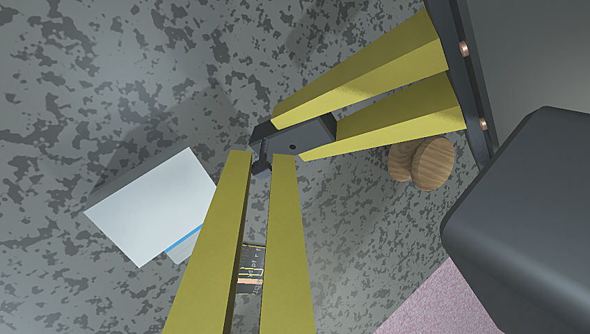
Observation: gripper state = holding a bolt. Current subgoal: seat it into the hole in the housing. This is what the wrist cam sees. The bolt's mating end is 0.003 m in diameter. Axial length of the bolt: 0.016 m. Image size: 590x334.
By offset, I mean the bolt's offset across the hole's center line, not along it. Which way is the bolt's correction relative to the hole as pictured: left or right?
Right
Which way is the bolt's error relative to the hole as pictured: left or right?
Left
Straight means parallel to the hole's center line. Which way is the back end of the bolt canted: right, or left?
It's canted right.
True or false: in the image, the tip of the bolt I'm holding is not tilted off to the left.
False
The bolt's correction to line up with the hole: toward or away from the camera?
Away
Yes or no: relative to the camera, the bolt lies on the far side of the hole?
No
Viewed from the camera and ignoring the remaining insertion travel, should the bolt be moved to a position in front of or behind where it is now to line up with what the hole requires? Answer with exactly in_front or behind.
behind
